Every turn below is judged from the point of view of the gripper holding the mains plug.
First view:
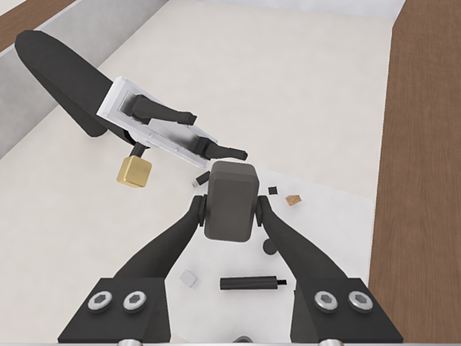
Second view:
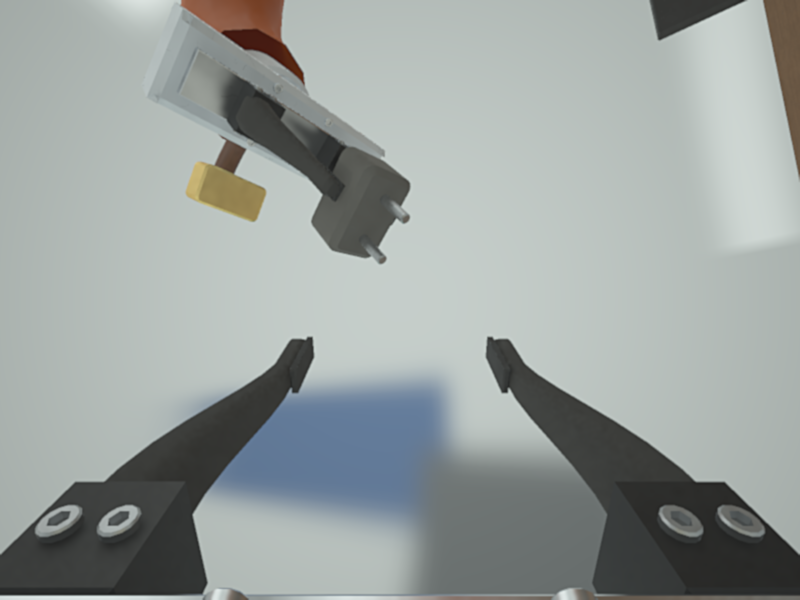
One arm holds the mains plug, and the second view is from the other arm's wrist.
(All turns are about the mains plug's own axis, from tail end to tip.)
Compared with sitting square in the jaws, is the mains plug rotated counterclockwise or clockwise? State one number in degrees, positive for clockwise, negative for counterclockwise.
7
